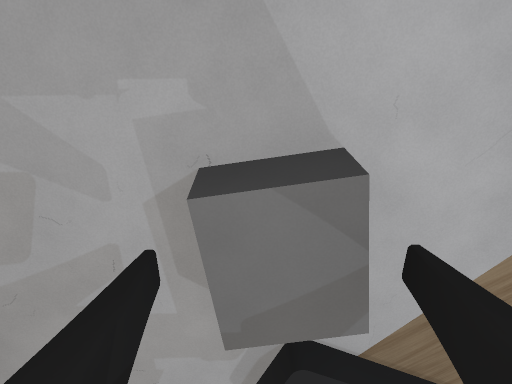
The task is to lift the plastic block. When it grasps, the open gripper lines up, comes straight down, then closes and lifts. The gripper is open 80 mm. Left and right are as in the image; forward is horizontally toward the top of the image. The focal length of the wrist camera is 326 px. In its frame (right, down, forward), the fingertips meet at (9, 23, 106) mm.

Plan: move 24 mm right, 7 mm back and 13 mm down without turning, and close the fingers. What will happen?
A finger hits the plastic block on the way in.

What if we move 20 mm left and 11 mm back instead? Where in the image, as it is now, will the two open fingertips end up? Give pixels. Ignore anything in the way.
(102, 293) and (341, 287)

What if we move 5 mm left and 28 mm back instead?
(155, 331) and (377, 325)
